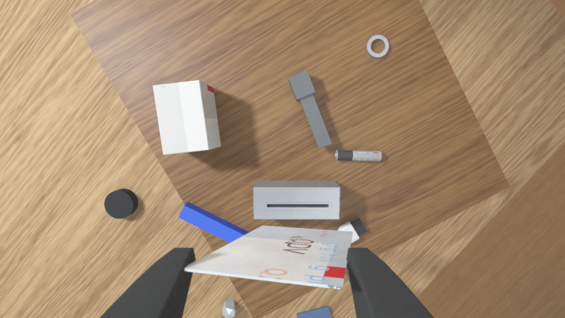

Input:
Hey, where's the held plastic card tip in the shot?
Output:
(305, 229)

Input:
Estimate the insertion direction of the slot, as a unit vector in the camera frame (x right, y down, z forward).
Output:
[0.00, -0.10, 0.99]

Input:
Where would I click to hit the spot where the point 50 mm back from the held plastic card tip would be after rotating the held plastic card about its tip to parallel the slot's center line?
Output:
(314, 268)

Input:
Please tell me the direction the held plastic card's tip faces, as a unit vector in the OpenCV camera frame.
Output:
[0.26, 0.04, 0.97]

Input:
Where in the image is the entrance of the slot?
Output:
(297, 205)

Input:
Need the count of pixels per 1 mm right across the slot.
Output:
1.1

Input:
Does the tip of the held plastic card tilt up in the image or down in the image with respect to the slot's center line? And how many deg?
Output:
down, 8.0°

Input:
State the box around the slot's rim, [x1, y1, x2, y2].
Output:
[267, 204, 328, 207]

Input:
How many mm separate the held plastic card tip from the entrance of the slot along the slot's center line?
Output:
Can't tell exactly from nearly end-on: about 78 to 107 mm. A side view would settle it.

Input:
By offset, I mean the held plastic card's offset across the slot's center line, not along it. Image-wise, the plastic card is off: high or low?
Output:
High

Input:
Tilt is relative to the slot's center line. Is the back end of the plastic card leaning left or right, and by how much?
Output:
Left, 15.0°
